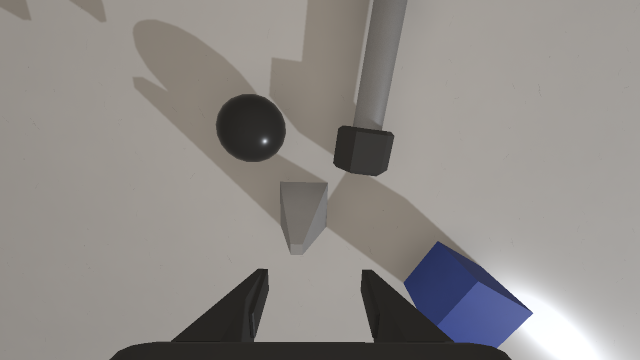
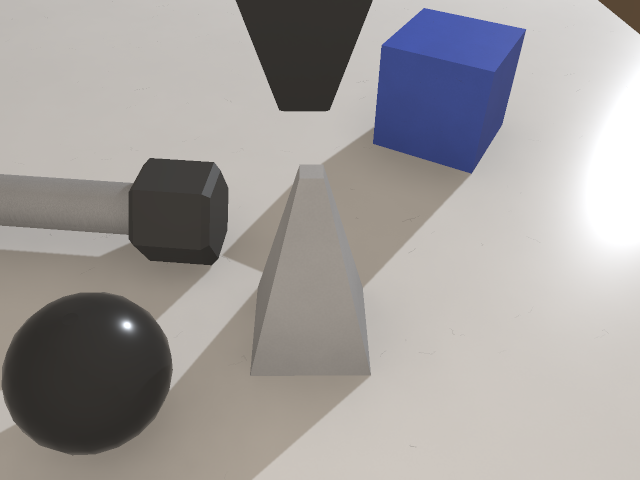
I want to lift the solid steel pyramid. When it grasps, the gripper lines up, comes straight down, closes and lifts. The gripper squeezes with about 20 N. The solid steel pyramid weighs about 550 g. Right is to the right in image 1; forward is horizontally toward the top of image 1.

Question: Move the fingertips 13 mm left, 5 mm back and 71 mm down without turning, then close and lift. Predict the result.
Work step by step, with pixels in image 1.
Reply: Open fingertips: [271, 226] and [329, 226]
Their height above the table: 41 mm
Way in: clear.
The fingers overlap it by 40 mm from their tips.
Width at the pads: 26 mm
Once gripped, the pads press on it about 15° from head-on.
Weight: about 550 g
Center of mass: [302, 214], 4 mm horizontally from the middle of where it's gripped
The pads can hold that.
Answer: It's held firmly, and lifts cleanly.

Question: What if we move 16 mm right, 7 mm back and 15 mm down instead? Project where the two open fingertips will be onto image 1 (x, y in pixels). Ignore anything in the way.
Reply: [301, 271] and [382, 272]

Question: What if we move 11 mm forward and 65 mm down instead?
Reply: [285, 210] and [346, 211]
